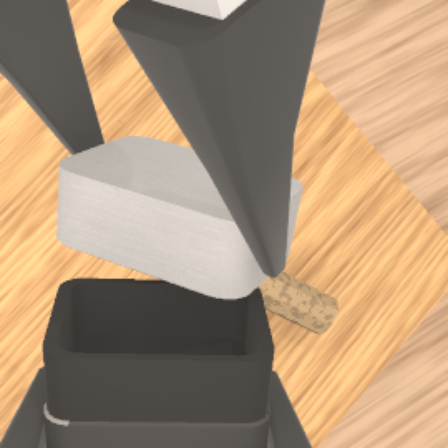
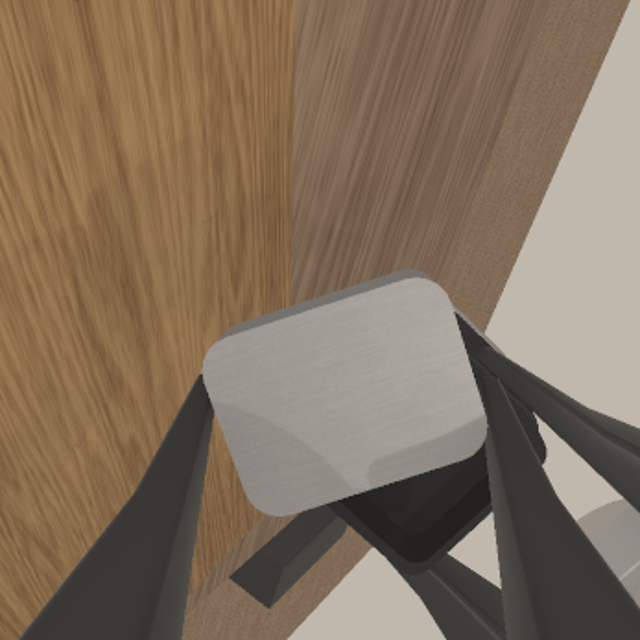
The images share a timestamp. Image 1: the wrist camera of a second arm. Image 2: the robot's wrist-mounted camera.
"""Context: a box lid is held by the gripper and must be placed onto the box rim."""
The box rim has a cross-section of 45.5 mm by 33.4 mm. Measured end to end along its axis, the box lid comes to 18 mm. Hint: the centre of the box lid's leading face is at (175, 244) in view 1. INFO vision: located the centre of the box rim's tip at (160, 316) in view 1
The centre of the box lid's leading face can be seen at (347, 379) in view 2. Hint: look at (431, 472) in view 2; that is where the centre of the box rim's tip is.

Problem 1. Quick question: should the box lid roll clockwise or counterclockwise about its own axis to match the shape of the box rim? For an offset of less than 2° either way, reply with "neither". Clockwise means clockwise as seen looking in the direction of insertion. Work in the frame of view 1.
Counterclockwise

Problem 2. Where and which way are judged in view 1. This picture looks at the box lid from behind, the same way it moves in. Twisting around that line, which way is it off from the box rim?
Clockwise.

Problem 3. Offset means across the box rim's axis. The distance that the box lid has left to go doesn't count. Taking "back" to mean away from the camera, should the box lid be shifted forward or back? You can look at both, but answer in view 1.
forward

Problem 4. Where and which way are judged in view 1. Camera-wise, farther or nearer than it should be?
Farther

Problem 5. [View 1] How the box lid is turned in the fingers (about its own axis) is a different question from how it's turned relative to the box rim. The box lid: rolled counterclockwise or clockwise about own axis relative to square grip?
Counterclockwise

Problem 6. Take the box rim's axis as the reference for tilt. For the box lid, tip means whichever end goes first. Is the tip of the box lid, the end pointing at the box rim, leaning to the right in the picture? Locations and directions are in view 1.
No

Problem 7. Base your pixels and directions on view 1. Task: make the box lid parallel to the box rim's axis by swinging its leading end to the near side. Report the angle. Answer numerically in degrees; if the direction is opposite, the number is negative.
0
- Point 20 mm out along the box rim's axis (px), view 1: (162, 227)
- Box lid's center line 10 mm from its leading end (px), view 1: (180, 206)
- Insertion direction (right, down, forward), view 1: [-0.05, 0.87, 0.50]
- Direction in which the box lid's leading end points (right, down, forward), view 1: [-0.13, 0.86, 0.49]
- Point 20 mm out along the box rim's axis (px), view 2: (435, 511)
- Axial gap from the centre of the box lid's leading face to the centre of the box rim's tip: 3.2 mm
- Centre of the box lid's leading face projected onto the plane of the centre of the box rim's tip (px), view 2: (348, 374)
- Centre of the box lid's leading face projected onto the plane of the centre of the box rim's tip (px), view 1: (175, 256)

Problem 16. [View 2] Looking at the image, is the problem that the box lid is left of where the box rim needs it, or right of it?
It's left of it.
